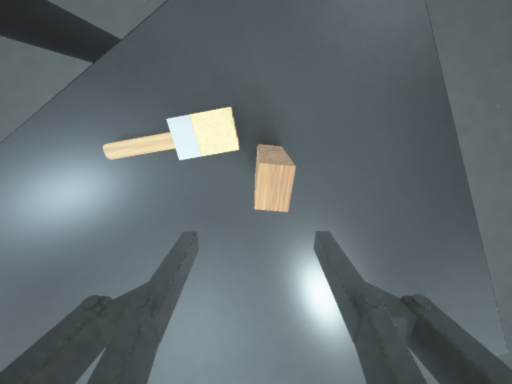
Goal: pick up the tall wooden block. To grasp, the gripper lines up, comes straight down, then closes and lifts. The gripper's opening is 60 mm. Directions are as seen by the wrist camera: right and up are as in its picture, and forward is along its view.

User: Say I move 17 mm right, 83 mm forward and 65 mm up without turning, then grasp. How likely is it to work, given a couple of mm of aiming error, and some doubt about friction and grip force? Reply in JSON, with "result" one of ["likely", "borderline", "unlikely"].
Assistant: {"result": "unlikely"}

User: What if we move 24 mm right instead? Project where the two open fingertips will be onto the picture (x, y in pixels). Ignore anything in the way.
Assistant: [244, 239] and [360, 239]

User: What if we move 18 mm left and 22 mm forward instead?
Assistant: [178, 232] and [275, 232]

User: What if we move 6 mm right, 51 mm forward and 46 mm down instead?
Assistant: [225, 285] and [303, 285]

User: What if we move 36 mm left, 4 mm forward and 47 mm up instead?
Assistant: [132, 150] and [244, 149]

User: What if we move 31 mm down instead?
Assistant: [198, 300] and [314, 299]

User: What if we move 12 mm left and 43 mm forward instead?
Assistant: [198, 226] and [280, 226]

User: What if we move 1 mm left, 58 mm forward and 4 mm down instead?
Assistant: [217, 228] and [292, 228]
